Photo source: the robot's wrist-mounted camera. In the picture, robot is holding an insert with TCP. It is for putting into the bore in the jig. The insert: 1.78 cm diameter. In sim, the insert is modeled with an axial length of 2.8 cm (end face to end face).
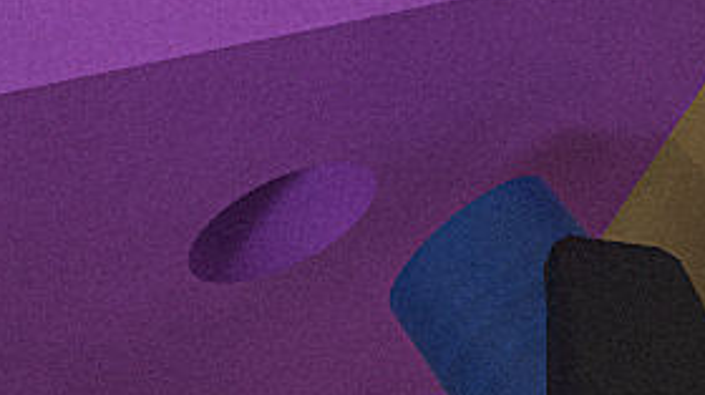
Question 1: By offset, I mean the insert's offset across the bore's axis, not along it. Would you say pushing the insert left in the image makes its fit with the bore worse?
No
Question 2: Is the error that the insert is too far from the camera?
Yes
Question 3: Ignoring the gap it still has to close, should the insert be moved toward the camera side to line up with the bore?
Yes
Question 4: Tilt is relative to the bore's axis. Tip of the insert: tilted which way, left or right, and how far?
9.3° to the left
